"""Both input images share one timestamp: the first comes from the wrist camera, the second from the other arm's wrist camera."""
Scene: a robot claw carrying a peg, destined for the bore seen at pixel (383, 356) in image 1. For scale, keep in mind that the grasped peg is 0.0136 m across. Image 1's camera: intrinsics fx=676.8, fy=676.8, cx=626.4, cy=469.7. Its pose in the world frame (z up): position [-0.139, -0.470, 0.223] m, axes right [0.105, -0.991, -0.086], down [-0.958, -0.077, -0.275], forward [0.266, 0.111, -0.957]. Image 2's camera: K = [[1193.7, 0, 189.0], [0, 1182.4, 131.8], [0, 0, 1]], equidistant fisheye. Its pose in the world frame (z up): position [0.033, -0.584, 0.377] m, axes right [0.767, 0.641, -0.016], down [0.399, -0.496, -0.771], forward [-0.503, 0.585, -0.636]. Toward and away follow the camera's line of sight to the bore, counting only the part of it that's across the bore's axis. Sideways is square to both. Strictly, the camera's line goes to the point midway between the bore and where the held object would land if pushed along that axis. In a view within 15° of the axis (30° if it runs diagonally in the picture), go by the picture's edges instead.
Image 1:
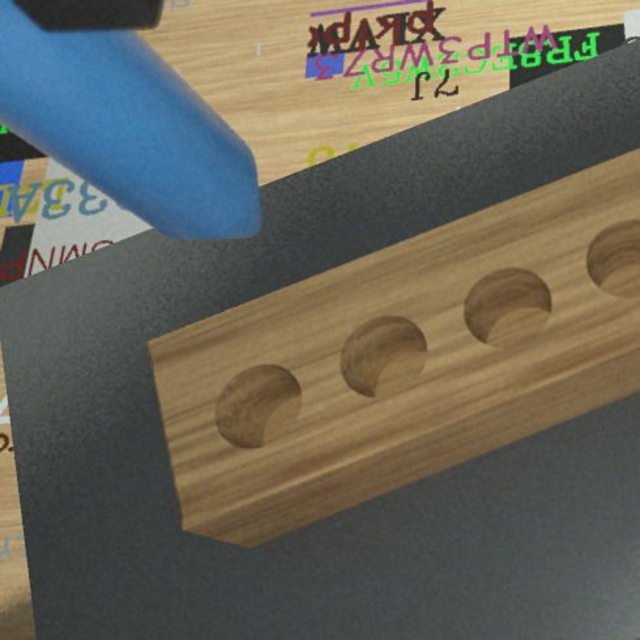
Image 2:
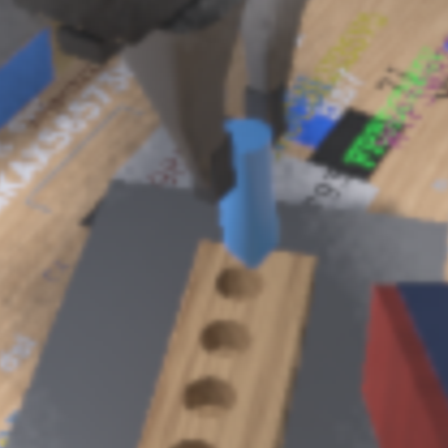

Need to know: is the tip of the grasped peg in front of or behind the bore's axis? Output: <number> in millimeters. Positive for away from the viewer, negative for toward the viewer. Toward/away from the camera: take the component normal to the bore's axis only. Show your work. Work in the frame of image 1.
Image 1: lower end at [245, 222], bore at [383, 356]
Image 2: lower end at [253, 263], bore at [225, 338]
Let g be the gap along the axis, d the offset away from image 1's camera, and s the offset to the right in image 1
s ≈ -0.5 mm
In image 1 it looks 21.7 mm out along the axis: 0.58 g + 0.82 d = 21.7
In image 2 it looks 7.0 mm across the axis (right is positive): 0.98 d + 0.22 s = 7.0
Solving: g = 27.2 mm, d = 7.3 mm
So: +7.3

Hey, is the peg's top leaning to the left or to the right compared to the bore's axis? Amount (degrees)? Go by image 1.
Left, 4°

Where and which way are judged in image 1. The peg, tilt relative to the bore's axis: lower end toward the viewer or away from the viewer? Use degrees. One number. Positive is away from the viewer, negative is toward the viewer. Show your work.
If it were straight, the peg would be seen about 48° from end-on
It's seen about 44° from end-on
Its top leans 48 - 44 = 4° toward the viewer, so its lower end points away from the viewer
So: +4
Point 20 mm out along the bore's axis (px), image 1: [316, 288]
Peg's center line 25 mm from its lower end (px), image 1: [56, 64]
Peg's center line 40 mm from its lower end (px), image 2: [242, 139]
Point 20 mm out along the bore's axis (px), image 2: [225, 288]
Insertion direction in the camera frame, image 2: [0.02, 0.77, 0.64]
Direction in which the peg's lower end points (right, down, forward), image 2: [0.10, 0.80, 0.59]
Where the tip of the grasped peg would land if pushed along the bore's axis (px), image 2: [251, 332]
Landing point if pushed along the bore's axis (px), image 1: [352, 329]
